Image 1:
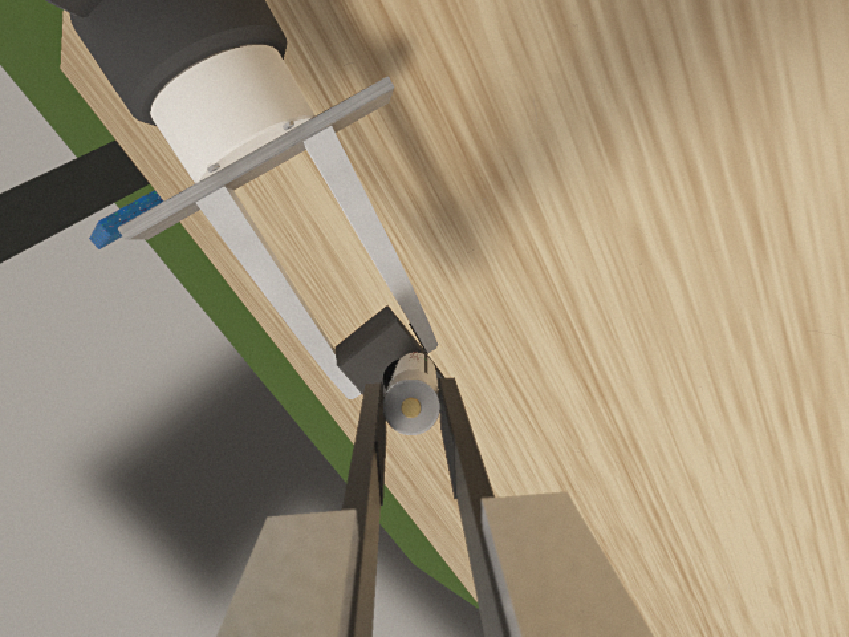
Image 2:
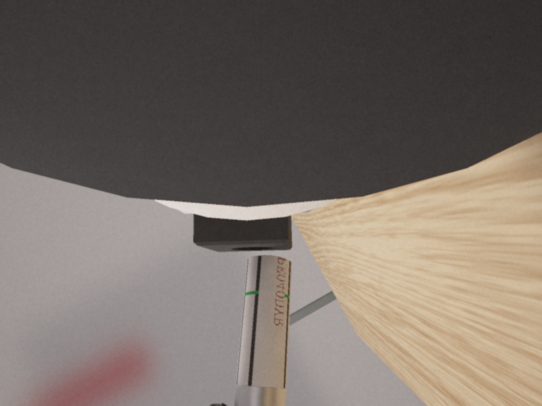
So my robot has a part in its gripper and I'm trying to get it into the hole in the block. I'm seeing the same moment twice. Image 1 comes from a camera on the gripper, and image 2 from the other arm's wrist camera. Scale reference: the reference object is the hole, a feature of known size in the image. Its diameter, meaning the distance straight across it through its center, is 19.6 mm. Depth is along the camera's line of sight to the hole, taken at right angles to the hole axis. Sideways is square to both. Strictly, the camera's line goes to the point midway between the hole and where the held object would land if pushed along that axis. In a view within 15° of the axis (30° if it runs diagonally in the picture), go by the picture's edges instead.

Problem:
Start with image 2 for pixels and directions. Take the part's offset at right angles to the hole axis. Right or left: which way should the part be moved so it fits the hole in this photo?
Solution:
left

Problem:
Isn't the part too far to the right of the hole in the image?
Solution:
Yes

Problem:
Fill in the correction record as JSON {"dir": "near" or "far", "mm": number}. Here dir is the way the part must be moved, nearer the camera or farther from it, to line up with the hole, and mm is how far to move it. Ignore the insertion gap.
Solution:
{"dir": "far", "mm": 1.4}

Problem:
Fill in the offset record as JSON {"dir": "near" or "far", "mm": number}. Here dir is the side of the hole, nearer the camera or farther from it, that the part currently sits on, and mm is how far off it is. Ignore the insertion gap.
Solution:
{"dir": "near", "mm": 1.4}

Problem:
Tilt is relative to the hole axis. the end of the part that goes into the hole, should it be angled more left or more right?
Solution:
left

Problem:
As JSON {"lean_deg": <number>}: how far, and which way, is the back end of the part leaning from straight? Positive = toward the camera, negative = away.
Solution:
{"lean_deg": 14.2}

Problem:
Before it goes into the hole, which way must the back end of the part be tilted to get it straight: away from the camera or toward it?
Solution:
The back end must be tilted 14.2° away from the camera.
